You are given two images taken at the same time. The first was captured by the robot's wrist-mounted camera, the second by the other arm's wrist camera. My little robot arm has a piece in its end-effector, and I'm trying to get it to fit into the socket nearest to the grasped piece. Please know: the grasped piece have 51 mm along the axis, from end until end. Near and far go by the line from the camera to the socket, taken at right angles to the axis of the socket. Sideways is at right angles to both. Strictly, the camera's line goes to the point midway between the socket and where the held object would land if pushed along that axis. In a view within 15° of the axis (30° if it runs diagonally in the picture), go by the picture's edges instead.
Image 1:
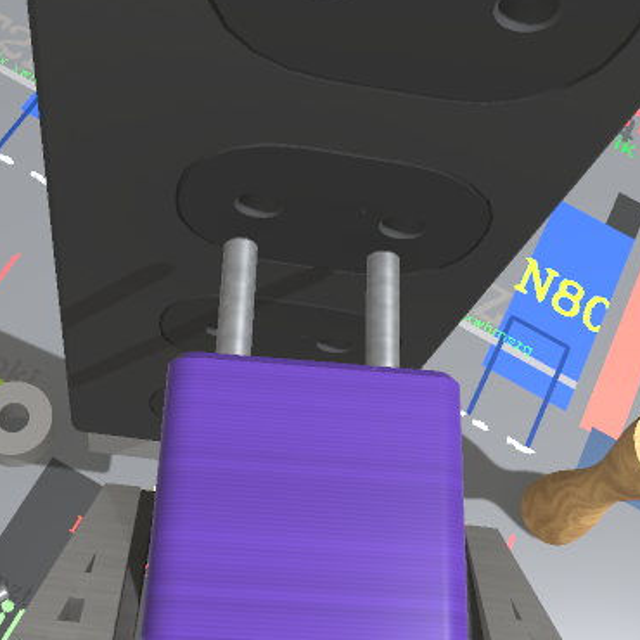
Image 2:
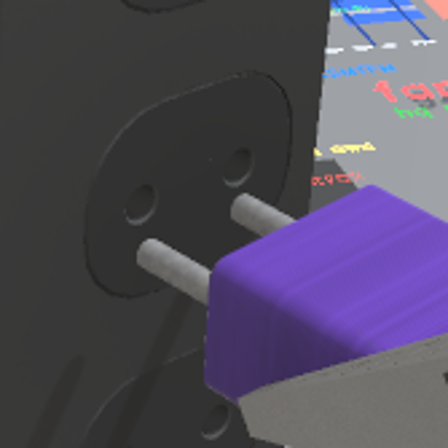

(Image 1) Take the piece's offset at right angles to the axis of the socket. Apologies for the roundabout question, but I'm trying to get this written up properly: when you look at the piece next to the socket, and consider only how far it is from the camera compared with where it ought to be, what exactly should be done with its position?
Move it closer to the camera
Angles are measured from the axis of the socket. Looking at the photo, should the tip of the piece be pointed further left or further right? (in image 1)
It should be pointed further right.
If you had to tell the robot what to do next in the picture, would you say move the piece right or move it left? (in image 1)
I'd say move it right.
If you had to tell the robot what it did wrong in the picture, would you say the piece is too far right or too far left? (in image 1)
I'd say it's too far left.
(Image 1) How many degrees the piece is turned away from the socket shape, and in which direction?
2° counterclockwise
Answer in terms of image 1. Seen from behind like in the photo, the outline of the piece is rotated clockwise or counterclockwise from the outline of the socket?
counterclockwise
